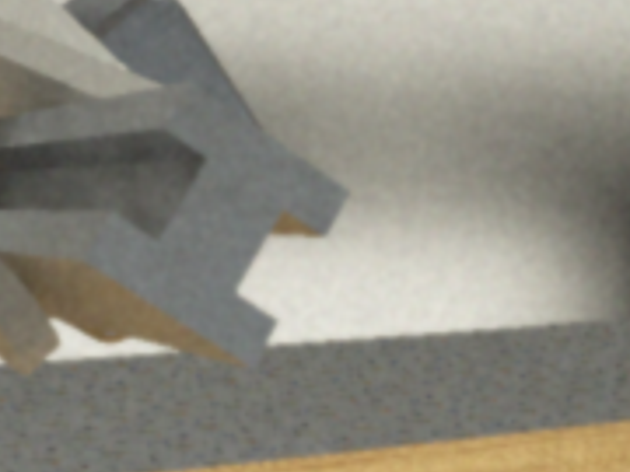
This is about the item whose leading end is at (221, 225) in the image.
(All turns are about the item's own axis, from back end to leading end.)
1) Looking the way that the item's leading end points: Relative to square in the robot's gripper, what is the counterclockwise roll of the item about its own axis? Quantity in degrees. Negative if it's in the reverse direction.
-19
